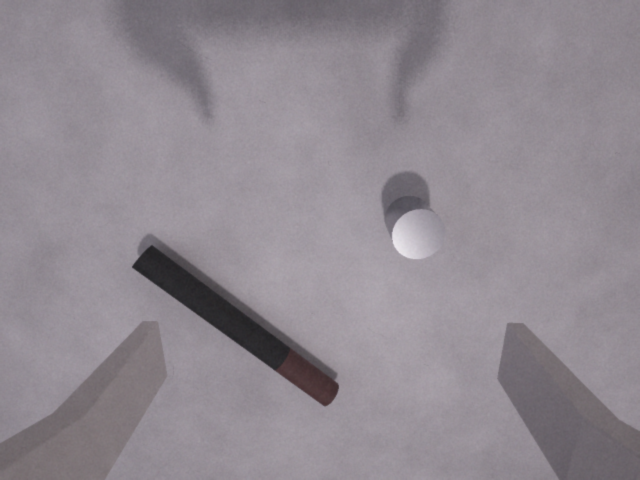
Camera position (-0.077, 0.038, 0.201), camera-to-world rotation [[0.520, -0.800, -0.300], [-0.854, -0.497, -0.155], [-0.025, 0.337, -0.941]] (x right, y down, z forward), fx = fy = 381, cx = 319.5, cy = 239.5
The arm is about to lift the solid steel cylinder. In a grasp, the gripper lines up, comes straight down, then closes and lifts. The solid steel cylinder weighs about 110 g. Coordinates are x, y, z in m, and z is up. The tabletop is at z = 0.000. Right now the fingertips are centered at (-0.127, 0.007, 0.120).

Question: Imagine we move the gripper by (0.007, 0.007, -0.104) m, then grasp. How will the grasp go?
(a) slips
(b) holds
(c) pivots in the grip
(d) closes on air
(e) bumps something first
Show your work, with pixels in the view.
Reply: Open fingertips: (240, 209) and (411, 208)
Their height above the table: 0.016 m
Way in: a finger hits the solid steel cylinder at (423, 232).
Answer: e

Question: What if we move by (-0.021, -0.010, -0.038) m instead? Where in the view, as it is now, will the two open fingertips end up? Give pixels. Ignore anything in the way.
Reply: (207, 339) and (440, 341)

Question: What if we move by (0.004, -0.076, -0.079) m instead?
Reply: (379, 315) and (562, 316)

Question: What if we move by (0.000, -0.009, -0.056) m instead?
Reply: (241, 274) and (458, 274)
